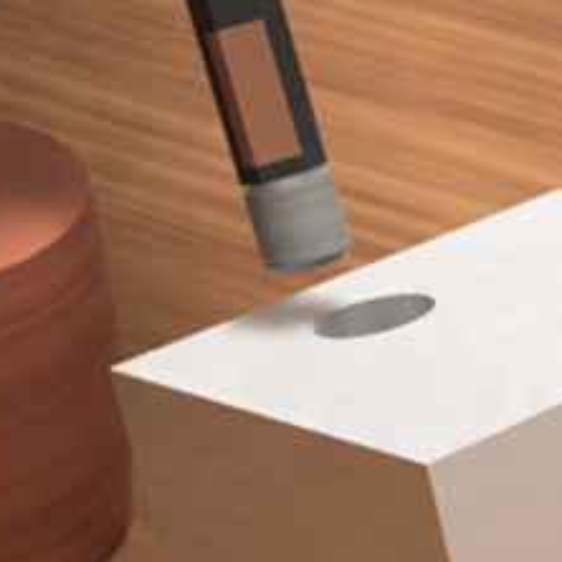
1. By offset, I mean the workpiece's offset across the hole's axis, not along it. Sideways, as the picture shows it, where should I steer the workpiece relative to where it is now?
Further right
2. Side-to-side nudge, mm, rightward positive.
5.1 mm
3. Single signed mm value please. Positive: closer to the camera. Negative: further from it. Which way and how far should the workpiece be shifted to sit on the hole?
3.9
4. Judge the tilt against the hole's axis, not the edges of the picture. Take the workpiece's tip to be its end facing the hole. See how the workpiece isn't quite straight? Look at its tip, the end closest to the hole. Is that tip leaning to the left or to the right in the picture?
Right
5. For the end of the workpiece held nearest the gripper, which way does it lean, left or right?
left
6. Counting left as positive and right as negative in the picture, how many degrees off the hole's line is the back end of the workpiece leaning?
2°
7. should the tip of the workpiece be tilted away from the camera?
yes
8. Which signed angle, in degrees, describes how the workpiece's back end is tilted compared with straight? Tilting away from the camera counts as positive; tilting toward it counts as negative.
+7°
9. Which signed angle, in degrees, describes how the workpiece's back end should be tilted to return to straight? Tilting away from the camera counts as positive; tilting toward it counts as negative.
-7°
